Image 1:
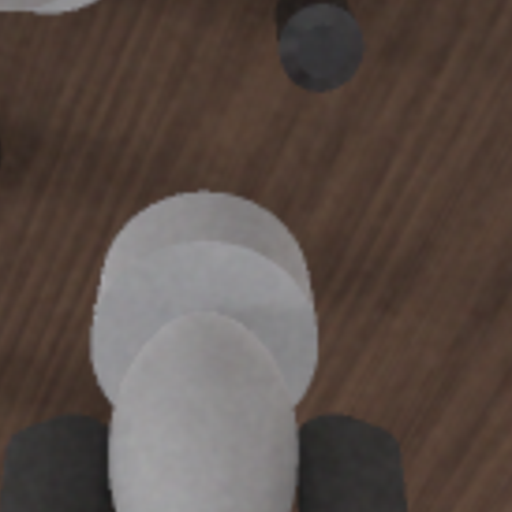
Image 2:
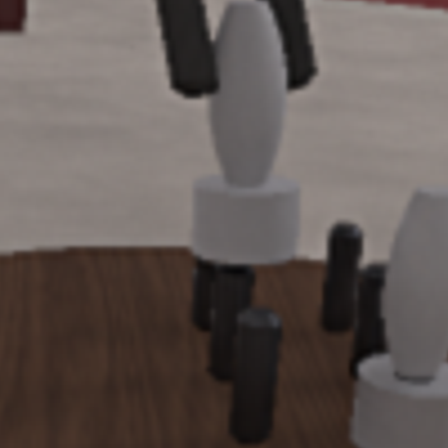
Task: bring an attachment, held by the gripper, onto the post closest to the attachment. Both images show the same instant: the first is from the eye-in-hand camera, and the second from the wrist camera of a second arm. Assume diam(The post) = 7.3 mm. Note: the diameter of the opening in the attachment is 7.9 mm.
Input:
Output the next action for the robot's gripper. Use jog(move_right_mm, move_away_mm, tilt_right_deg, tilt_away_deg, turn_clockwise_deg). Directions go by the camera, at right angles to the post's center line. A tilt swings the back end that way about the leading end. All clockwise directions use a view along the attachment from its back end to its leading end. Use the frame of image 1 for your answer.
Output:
jog(-0.7, 4.3, -2, -3, 0)
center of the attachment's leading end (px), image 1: (205, 290)
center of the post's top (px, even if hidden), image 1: (194, 322)
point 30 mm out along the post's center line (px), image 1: (179, 466)
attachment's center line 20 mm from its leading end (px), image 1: (204, 391)
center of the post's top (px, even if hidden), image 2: (235, 260)
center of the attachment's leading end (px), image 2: (244, 252)
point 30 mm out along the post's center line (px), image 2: (247, 95)
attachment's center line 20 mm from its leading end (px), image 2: (246, 139)
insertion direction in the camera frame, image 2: [-0.03, 0.96, 0.28]
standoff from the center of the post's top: 3.0 mm
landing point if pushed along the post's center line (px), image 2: (243, 268)
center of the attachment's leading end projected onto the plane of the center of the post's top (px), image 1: (206, 280)
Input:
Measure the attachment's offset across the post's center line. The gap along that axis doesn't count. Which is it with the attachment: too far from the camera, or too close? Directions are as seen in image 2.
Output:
Too close to the camera, 4.1 mm.
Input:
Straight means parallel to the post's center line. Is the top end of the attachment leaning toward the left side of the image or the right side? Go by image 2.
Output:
Left side
